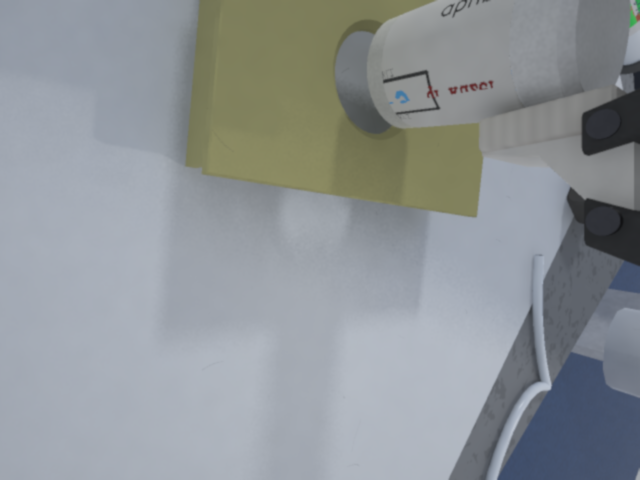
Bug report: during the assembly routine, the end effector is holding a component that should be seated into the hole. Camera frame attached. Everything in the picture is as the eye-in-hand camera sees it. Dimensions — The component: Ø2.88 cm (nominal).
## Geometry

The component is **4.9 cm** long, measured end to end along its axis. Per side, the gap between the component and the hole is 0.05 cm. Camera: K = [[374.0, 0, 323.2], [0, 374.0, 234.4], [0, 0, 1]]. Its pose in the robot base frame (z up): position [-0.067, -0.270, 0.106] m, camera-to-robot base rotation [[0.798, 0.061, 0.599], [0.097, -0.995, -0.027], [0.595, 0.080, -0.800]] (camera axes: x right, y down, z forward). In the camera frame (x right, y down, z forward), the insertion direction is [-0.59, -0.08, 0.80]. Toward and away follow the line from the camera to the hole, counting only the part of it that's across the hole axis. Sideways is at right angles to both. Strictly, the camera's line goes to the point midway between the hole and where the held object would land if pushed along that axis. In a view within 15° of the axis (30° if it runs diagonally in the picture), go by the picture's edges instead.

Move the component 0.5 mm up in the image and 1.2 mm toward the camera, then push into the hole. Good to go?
Not yet. Tilt the component's back end 4° up in the image, pivoting on its leading end. Then make that move, and slide it straight in.

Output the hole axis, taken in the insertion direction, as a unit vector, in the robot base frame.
[0.00, 0.00, -1.00]

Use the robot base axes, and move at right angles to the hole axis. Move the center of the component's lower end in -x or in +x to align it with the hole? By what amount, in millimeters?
-x, 1.3 mm

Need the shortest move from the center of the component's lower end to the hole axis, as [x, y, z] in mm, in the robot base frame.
[-1.3, -0.2, 0.0]

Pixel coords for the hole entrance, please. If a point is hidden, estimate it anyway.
(377, 81)

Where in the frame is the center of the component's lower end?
(399, 76)

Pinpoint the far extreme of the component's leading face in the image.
(426, 66)

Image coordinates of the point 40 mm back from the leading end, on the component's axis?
(551, 41)

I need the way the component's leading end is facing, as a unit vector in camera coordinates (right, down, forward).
[-0.59, -0.16, 0.79]

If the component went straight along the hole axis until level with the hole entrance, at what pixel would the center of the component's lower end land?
(381, 82)

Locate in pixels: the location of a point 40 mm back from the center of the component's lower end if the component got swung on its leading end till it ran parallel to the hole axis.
(553, 23)

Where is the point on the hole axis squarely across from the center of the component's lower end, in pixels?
(396, 75)
